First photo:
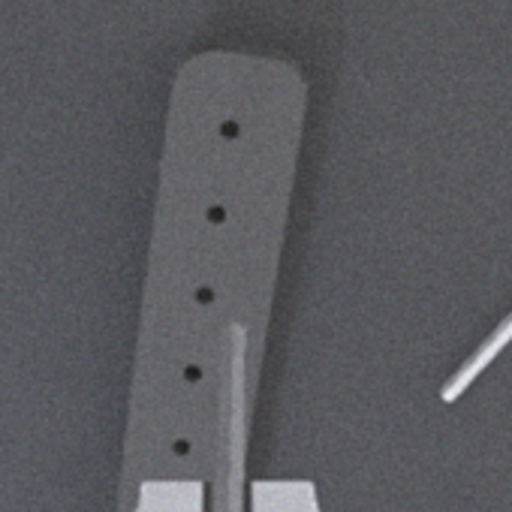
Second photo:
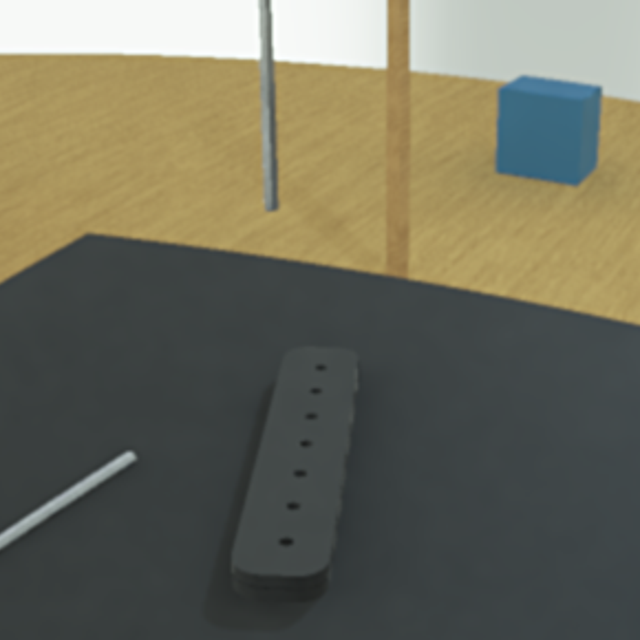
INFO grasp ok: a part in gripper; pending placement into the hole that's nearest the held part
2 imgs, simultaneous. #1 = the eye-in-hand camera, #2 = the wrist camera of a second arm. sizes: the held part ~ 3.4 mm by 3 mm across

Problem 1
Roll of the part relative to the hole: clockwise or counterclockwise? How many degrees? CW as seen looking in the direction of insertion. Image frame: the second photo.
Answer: Hard to tell from this view: somewhere between 1 degree counterclockwise and 40 degrees counterclockwise. I'd look again from closer, or from another side.

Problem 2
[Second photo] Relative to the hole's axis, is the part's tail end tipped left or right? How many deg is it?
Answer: Right, 1 degree

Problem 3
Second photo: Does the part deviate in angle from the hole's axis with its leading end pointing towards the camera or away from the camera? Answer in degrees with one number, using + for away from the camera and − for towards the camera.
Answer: 1
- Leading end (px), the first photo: x=233, y=332
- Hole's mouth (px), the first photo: x=230, y=130
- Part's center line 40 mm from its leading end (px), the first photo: x=229, y=487
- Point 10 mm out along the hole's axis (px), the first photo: x=229, y=148
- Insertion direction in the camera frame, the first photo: [-0.02, -0.54, 0.84]
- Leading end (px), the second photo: x=271, y=209
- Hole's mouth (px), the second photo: x=286, y=541
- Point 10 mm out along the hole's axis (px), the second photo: x=285, y=507
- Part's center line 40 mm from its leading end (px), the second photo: x=265, y=25
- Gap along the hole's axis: 85 mm
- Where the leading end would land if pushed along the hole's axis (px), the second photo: x=283, y=542
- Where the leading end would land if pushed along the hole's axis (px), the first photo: x=234, y=127
